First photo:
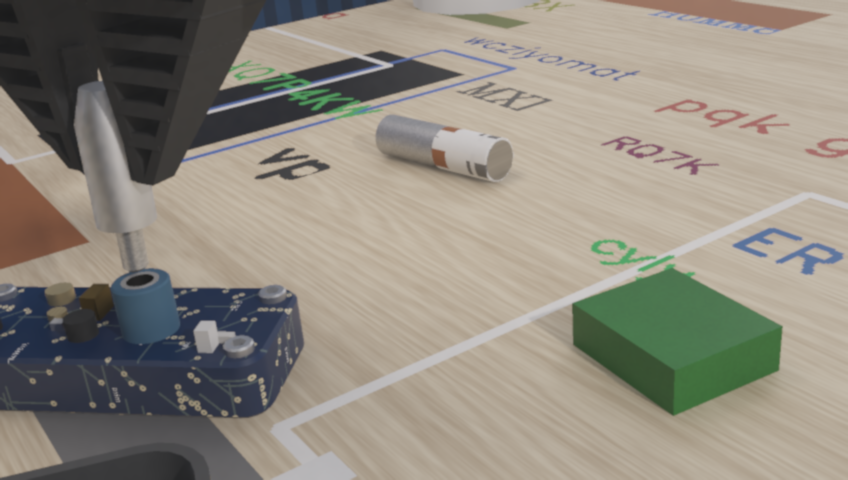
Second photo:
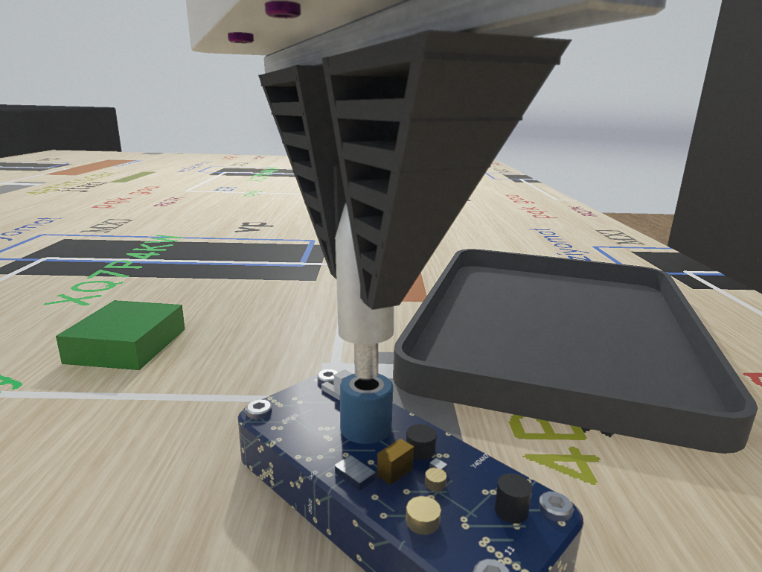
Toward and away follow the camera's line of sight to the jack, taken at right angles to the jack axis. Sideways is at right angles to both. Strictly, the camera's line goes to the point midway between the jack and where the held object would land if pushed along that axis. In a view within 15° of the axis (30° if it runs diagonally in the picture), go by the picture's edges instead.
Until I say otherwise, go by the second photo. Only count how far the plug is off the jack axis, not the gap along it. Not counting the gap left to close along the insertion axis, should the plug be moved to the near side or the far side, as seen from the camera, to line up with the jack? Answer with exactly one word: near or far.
far

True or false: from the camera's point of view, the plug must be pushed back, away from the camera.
True

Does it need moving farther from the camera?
Yes.
